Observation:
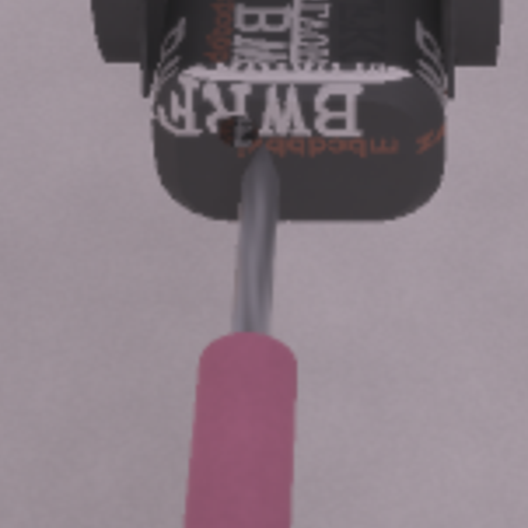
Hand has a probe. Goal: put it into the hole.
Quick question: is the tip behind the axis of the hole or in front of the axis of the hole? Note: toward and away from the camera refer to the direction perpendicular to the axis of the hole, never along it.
Behind
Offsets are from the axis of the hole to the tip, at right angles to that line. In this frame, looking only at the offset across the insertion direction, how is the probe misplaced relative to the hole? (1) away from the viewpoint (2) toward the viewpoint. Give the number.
1
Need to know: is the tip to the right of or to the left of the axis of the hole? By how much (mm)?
Right, 2.2 mm
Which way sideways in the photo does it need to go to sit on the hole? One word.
left
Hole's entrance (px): [237, 131]
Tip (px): [263, 145]
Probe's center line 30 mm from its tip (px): [245, 412]
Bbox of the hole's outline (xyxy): [216, 115, 258, 147]
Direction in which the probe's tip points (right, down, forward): [-0.04, -0.69, 0.72]
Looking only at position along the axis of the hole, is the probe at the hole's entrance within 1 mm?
Yes
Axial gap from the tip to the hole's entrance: 0.5 mm
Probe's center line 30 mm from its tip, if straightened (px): [245, 412]
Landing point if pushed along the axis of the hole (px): [263, 142]
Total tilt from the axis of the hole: 0.0 degrees
